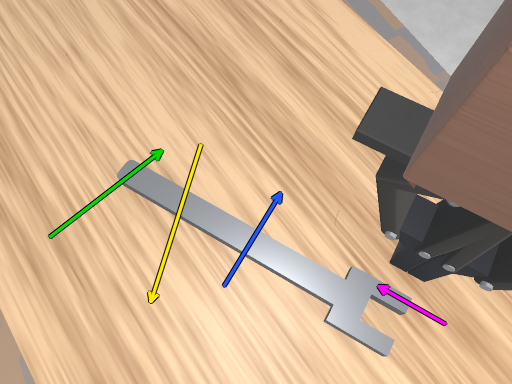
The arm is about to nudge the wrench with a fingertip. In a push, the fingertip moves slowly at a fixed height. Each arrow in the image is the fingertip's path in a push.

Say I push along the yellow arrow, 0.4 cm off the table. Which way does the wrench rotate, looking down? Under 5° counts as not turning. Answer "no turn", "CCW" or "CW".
CCW

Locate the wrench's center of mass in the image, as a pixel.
(263, 250)
